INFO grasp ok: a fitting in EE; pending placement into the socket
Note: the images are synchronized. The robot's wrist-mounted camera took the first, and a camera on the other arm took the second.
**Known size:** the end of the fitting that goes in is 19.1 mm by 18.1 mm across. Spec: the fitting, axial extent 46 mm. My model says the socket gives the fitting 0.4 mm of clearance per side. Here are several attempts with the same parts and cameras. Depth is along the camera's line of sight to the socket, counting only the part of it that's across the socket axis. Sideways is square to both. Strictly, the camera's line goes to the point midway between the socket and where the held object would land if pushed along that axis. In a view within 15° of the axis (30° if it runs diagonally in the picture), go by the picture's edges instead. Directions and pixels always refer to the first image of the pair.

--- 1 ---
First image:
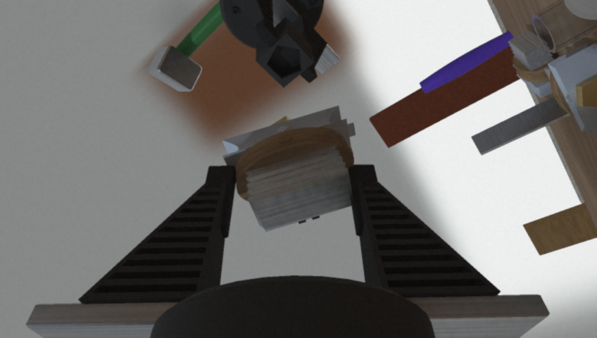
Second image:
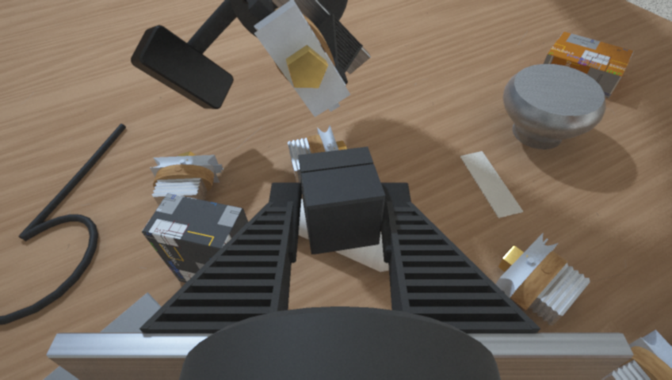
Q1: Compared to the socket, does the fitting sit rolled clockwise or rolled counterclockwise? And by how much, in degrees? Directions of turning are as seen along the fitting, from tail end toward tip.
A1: 28° clockwise

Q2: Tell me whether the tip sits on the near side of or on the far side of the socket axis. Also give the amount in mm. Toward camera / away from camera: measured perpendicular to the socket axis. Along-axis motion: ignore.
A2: 2.0 mm to the far side

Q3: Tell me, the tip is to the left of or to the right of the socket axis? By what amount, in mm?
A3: 3.7 mm left

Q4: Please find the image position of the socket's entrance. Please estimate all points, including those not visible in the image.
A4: (285, 62)

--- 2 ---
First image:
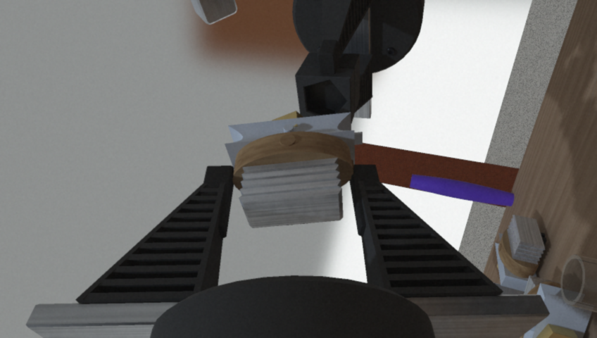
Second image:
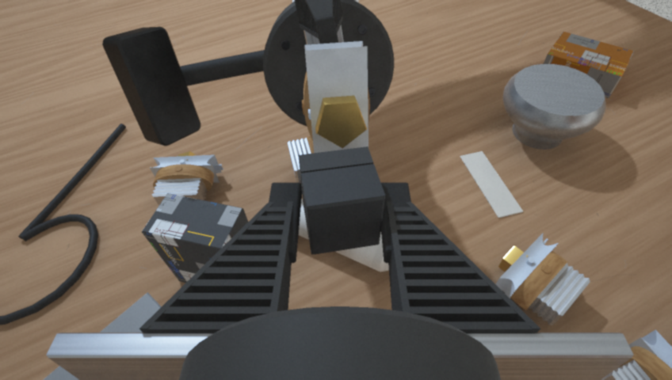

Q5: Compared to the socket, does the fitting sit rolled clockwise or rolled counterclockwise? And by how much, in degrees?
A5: 0°

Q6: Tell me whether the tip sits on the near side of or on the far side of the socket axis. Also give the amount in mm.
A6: 10.1 mm to the far side

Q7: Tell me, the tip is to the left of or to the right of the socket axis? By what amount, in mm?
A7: 7.4 mm left

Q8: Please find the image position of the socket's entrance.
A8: (323, 100)

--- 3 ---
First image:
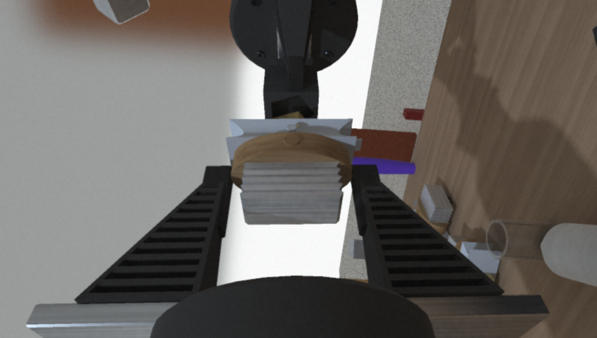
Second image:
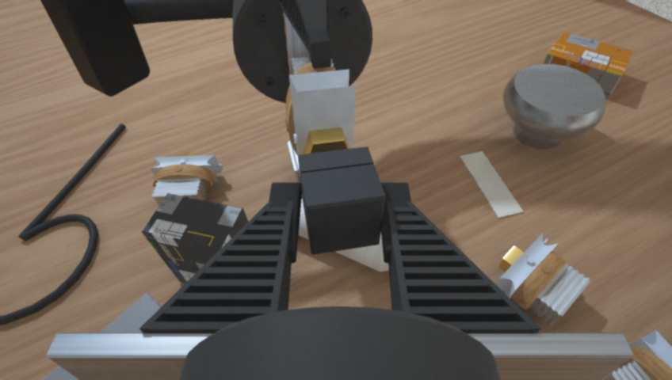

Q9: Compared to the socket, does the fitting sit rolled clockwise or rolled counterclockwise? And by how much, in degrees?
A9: 0°

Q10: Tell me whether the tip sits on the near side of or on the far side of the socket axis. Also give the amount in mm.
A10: 0.0 mm

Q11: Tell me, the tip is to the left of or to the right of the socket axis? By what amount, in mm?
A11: 0.0 mm

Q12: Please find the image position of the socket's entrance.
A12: (291, 114)

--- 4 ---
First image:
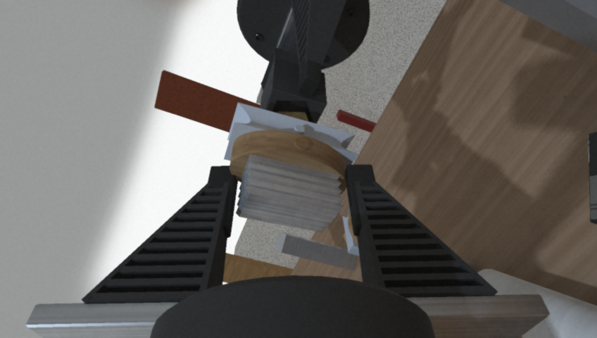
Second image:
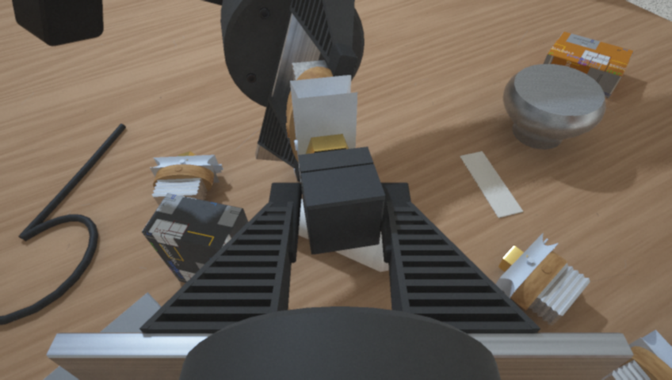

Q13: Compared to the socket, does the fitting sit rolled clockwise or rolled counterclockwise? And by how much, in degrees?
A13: 0°

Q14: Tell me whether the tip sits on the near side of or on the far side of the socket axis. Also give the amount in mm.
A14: 0.1 mm to the near side

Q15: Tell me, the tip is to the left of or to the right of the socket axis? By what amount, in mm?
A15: 0.1 mm right

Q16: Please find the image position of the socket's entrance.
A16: (291, 116)

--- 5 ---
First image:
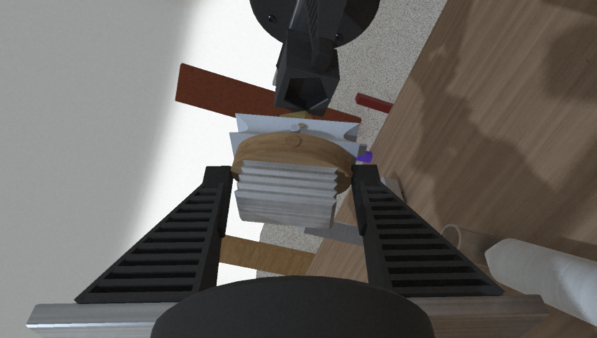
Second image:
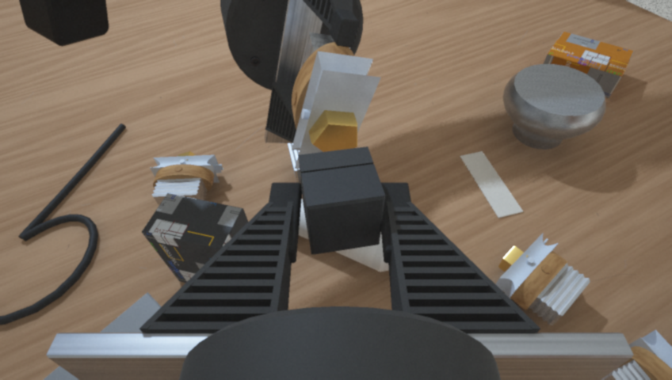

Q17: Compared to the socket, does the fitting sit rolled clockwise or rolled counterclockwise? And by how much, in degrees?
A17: 15° counterclockwise

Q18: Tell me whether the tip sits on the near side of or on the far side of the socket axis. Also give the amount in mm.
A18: 3.7 mm to the far side

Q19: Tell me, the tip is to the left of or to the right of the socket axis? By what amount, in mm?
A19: 3.3 mm left

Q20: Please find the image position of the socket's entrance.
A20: (305, 94)

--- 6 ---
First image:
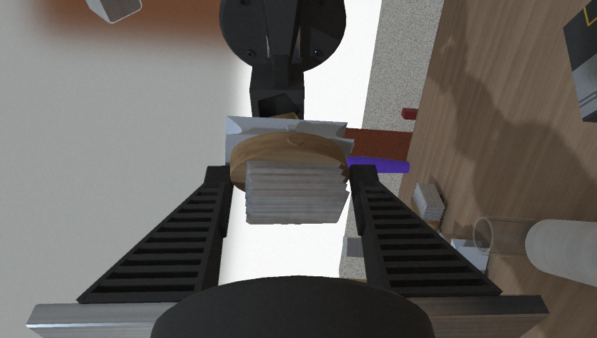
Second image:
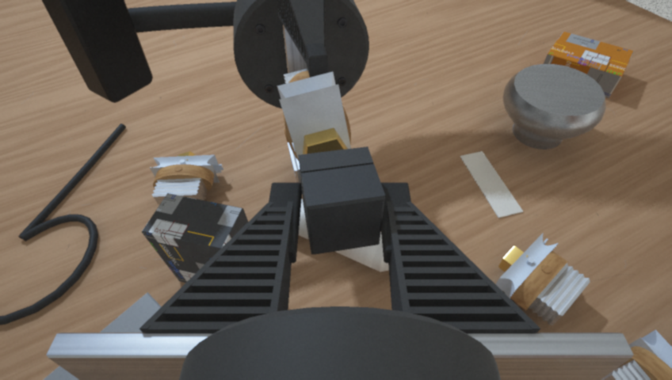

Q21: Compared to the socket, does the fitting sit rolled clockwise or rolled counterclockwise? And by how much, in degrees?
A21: 9° clockwise

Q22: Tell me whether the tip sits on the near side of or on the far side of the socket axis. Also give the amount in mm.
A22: 0.8 mm to the near side

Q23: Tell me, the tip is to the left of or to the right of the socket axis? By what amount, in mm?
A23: 2.9 mm right

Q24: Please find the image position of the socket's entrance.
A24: (277, 112)
